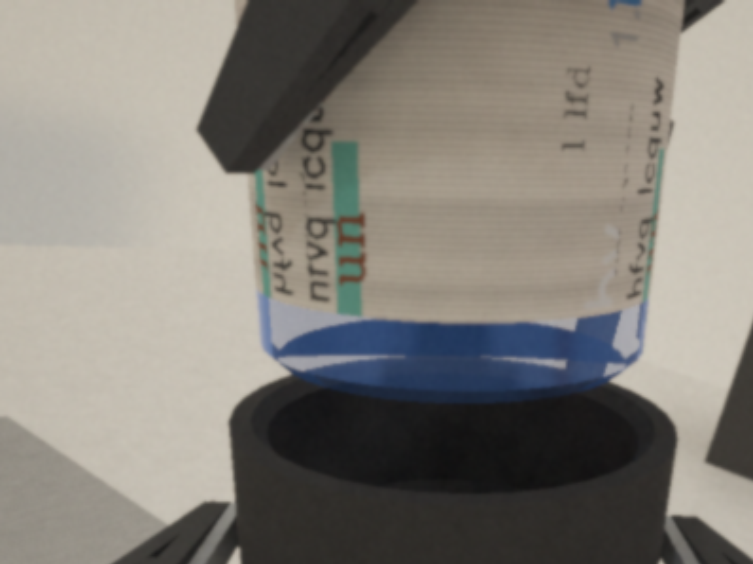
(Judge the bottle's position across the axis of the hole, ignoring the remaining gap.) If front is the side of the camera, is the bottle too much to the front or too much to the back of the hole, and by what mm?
Too much to the front, 4 mm.
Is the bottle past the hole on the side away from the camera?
No
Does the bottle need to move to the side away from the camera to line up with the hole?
Yes
